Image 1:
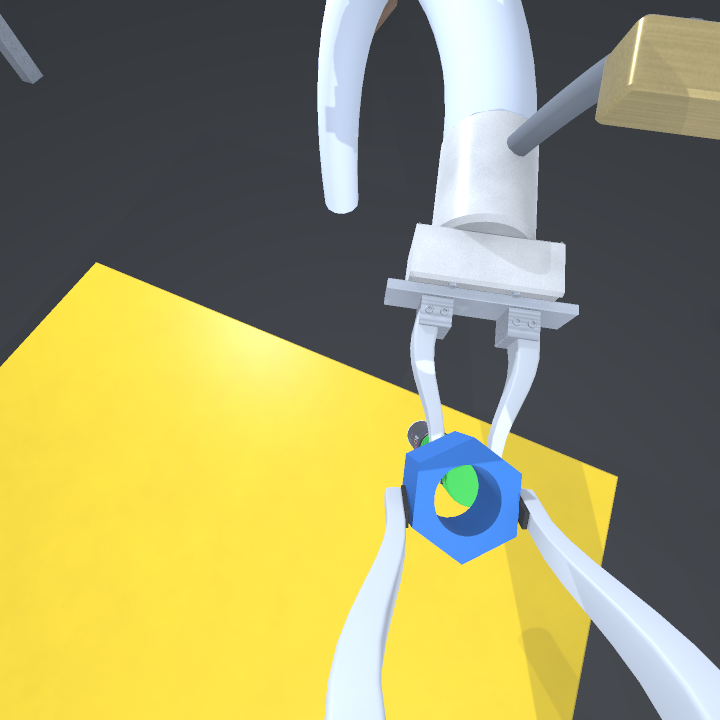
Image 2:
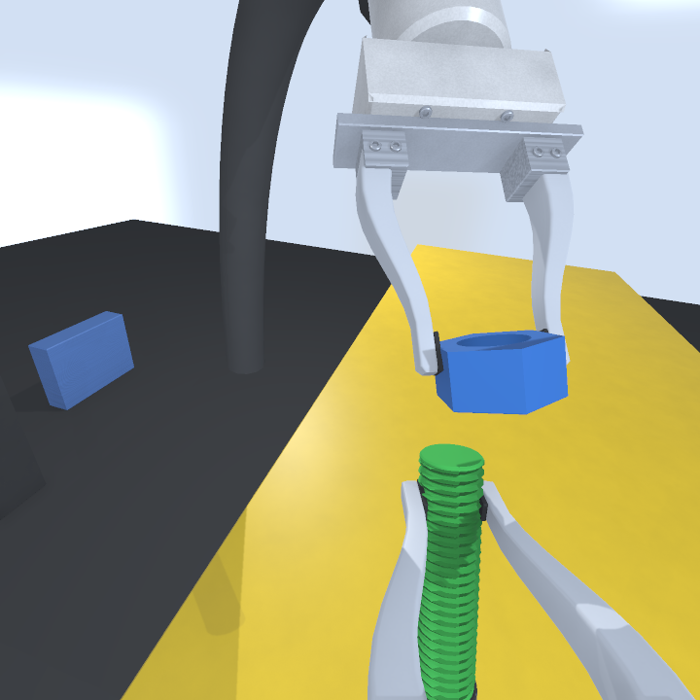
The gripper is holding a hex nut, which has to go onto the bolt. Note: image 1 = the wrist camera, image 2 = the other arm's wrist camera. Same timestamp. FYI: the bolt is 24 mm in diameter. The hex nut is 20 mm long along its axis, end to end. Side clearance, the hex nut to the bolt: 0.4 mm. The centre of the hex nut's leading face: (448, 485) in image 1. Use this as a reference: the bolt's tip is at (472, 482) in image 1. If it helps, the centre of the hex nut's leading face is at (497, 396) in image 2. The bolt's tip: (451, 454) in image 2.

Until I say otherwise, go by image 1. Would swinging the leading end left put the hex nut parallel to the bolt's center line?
no
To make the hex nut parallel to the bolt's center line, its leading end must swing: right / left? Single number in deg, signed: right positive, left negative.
8
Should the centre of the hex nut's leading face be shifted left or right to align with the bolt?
right
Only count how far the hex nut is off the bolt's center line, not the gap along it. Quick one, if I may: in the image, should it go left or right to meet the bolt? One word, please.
right
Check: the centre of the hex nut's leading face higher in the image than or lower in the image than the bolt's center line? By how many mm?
higher, 4 mm
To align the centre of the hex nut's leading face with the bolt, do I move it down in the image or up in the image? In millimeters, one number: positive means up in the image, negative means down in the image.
-4
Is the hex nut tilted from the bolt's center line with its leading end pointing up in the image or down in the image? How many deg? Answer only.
0°
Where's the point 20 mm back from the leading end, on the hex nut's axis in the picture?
(467, 500)
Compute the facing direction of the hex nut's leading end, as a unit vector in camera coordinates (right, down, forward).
[-0.12, 0.06, 0.99]
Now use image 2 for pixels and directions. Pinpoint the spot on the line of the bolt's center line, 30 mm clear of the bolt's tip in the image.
(453, 374)
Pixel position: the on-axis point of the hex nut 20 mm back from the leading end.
(492, 341)
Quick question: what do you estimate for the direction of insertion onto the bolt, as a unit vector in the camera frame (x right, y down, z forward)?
[0.00, 0.99, 0.12]
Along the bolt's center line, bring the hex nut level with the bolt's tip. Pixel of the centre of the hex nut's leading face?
(494, 456)
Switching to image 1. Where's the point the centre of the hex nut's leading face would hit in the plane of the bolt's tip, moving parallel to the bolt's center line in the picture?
(438, 473)
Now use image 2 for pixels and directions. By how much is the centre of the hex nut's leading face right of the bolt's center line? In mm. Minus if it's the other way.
15
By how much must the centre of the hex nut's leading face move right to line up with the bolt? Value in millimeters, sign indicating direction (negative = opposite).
-15
